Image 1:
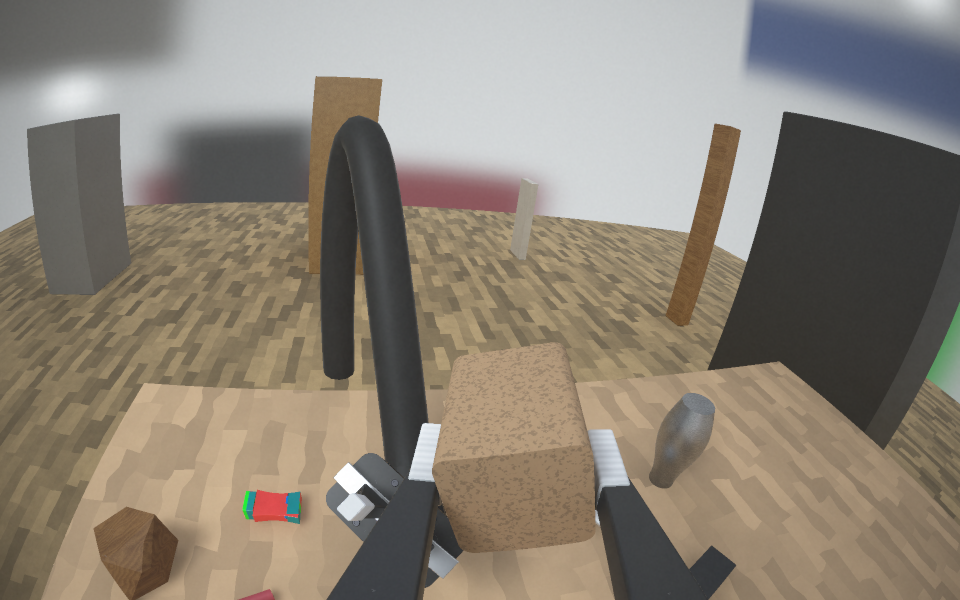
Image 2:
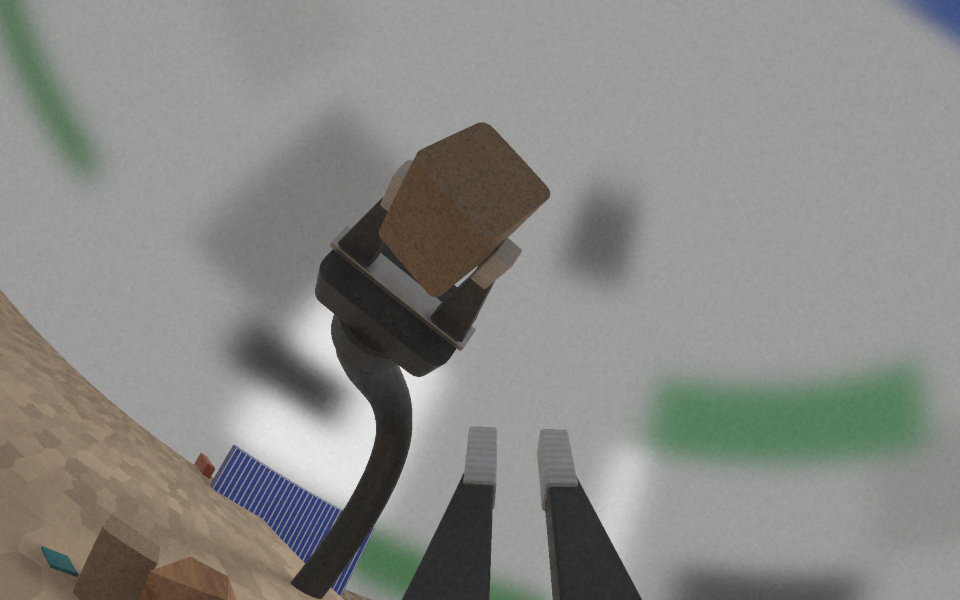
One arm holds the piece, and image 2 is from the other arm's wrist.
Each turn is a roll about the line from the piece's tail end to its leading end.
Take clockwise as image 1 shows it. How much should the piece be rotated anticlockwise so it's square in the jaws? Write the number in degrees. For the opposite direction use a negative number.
-12

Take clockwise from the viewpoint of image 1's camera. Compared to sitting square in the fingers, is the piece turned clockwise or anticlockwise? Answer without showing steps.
anticlockwise

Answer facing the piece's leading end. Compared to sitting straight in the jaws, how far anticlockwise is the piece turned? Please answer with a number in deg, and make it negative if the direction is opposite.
-12

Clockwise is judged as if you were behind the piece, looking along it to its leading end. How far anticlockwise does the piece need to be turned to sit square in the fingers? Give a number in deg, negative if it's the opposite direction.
-12
